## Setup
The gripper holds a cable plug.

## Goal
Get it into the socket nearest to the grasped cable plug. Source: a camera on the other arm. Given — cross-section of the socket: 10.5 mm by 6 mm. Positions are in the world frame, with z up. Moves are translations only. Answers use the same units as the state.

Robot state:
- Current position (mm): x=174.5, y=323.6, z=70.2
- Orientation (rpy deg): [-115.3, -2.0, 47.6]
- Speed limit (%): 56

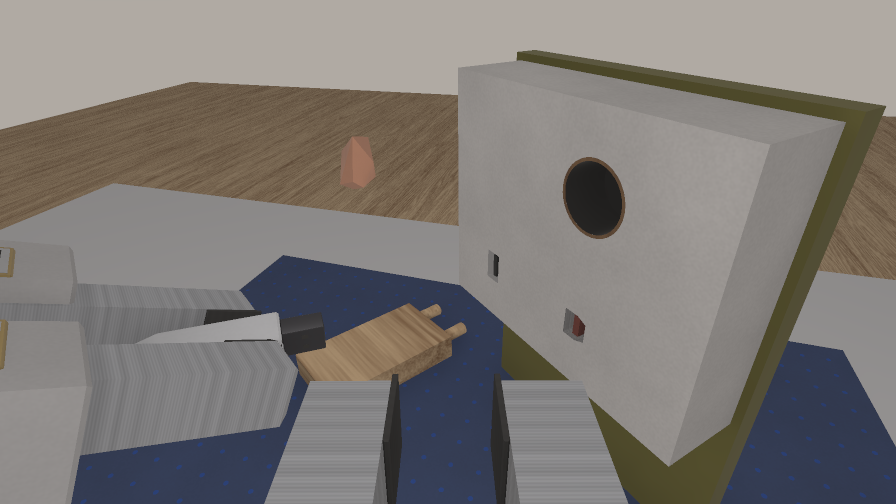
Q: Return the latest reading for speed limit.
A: 56%
